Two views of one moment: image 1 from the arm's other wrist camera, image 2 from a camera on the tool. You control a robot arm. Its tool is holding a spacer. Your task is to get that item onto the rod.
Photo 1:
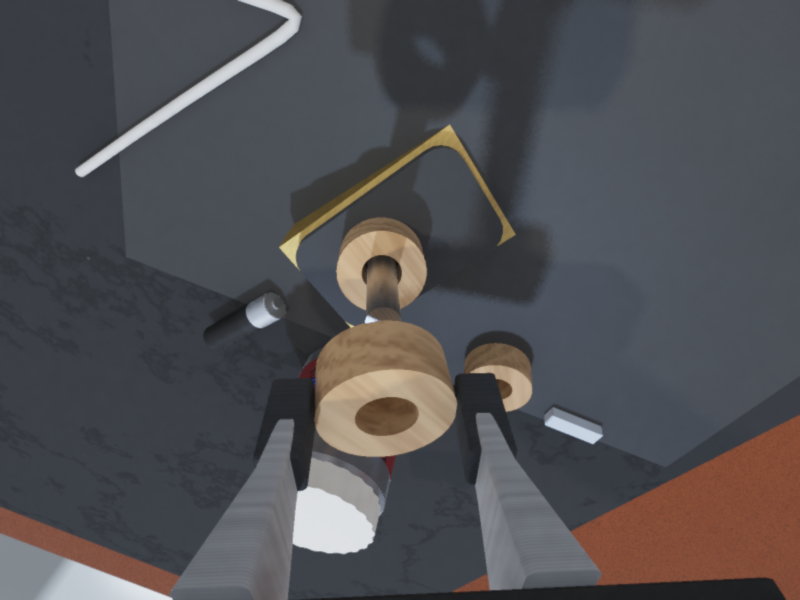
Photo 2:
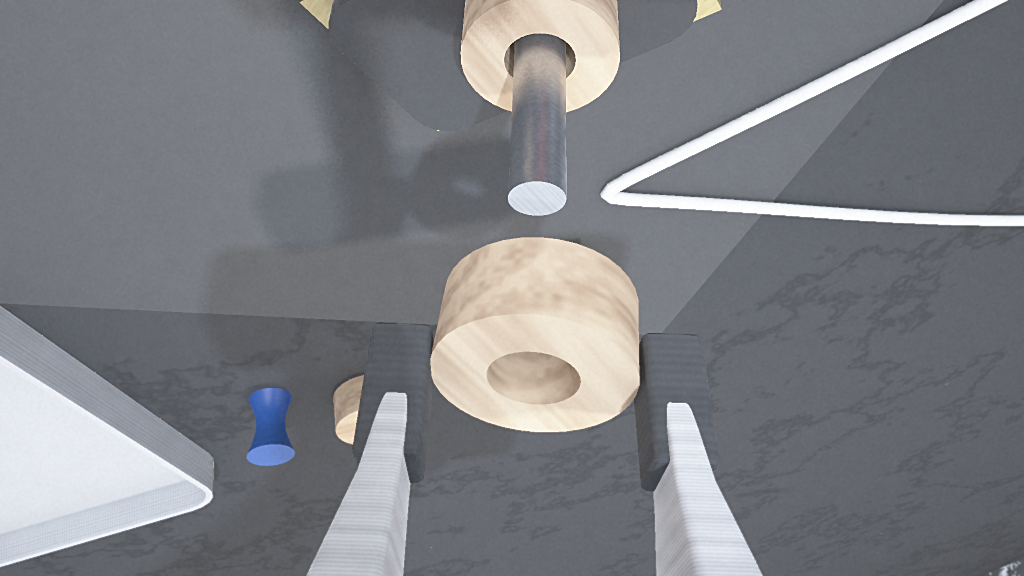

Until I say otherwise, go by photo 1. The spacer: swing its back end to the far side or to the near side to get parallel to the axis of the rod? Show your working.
If it were straight, the spacer would be seen about 37° from end-on
It's seen about 49° from end-on
Its back end leans 49 - 37 = 12° to the far side, so its leading end points to the near side
So: near side
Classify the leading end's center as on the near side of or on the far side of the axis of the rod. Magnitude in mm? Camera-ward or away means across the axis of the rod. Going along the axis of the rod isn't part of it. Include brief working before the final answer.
Photo 1: leading end at (381, 367), rod at (383, 322)
Photo 2: leading end at (540, 303), rod at (537, 199)
Let g be the gap along the axis, d the offset away from photo 1's camera, and s the offset to the right in photo 1
s ≈ -1.0 mm
In photo 1 it looks 11.3 mm out along the axis: 0.52 g + 0.85 d + 0.01 s = 11.3
In photo 2 it looks 17.8 mm out along the axis: 0.82 g - 0.58 d - 0.03 s = 17.8
Solving: g = 21.7 mm, d = 0.0 mm
So: 0.0 mm
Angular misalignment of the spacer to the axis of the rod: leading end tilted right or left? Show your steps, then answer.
Leading end at (381, 367)
10 mm back along its center line: (384, 398)
If it were straight, that would be at (381, 392)
The difference has a component of 3.0 px right
At about 4.18 px/mm, that's 3.0 / 4.18 = 0.7 mm
Its back end leans asin(0.7 / 10) = 4° that way, so its leading end points left
So: left
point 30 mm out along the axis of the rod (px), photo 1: (385, 387)
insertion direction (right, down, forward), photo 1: [-0.05, -0.47, 0.88]
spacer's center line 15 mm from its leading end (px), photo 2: (533, 377)
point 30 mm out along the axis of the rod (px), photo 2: (533, 347)
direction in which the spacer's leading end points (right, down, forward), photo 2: [0.10, -0.76, 0.64]
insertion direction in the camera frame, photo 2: [0.03, -0.88, 0.48]
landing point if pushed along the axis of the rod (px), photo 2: (542, 199)
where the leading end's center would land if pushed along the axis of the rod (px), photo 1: (380, 323)
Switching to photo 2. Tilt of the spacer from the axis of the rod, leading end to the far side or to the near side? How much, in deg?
far side, 12°
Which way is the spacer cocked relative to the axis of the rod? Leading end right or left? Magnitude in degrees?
right, 4°
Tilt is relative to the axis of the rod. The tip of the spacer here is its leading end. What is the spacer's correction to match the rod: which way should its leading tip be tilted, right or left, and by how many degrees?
Left, 4 degrees
